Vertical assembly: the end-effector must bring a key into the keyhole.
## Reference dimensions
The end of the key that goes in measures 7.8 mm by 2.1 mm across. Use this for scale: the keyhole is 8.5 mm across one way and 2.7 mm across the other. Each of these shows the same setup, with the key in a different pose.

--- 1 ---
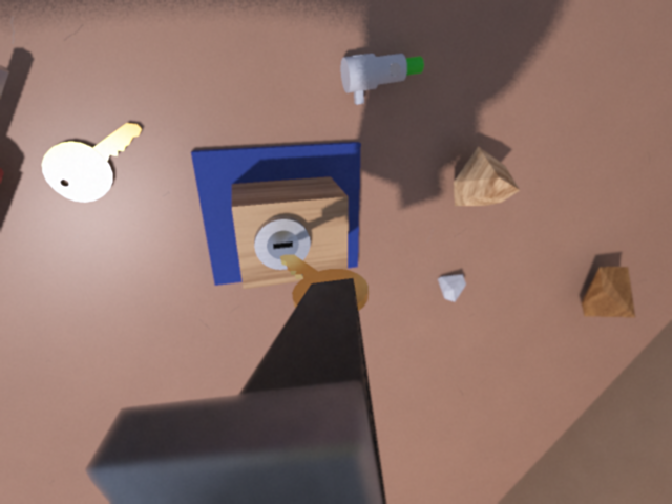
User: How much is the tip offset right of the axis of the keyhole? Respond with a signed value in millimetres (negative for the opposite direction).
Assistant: -1.4
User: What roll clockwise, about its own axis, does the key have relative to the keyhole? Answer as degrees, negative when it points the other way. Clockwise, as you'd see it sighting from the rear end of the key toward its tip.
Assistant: -7.0
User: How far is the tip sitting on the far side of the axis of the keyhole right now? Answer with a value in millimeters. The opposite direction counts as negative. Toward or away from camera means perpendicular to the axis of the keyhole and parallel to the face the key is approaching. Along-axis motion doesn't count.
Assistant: 0.9
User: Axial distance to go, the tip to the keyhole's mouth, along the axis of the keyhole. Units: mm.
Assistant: 9.1 mm

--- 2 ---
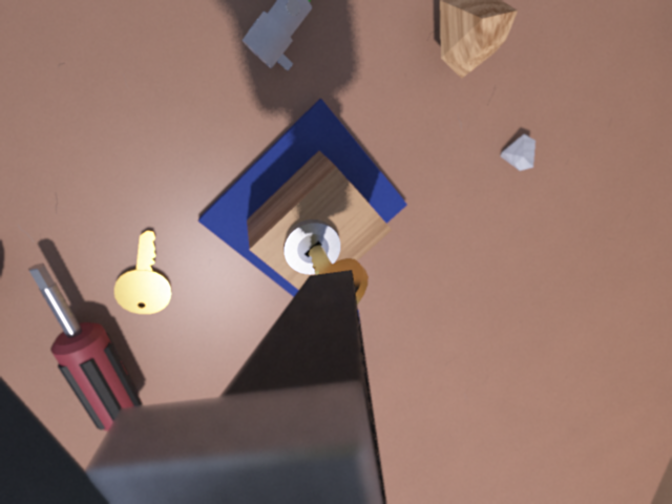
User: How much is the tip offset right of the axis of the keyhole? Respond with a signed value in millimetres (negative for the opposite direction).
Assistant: 0.0
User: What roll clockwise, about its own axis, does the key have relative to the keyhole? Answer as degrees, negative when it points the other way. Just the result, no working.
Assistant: 2.2
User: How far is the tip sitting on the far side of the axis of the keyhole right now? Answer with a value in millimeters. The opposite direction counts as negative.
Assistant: 0.3
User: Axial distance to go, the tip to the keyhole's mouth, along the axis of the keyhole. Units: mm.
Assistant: 0.2 mm

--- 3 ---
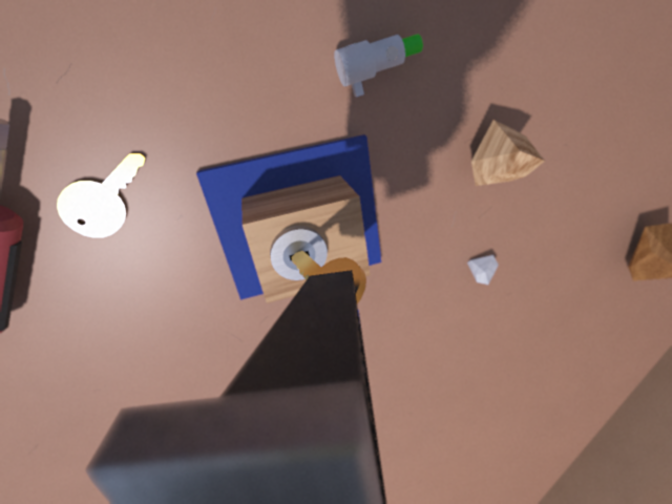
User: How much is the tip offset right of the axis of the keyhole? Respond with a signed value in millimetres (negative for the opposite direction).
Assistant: -1.9
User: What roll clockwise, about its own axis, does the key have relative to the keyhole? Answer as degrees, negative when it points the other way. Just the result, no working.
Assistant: -29.6
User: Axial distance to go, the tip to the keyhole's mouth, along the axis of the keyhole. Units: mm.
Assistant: 0.5 mm

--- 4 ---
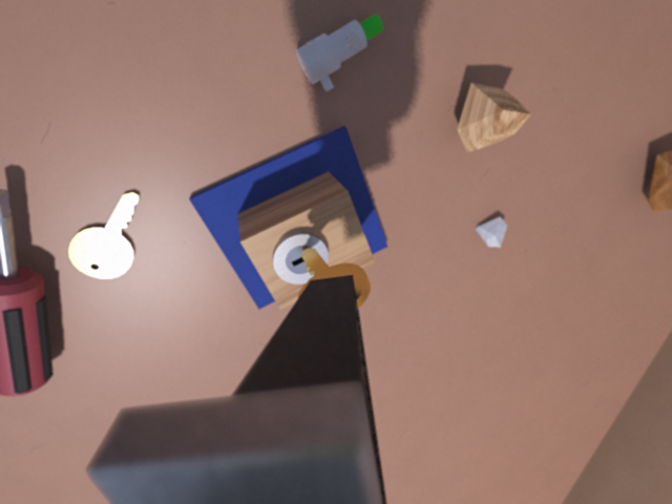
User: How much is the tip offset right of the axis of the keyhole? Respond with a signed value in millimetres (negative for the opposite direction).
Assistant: 2.9
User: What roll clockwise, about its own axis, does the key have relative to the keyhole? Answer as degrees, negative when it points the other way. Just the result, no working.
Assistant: -2.5
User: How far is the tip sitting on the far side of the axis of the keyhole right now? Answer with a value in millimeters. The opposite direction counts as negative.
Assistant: -3.6
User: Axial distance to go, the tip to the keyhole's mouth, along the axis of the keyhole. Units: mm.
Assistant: 1.5 mm
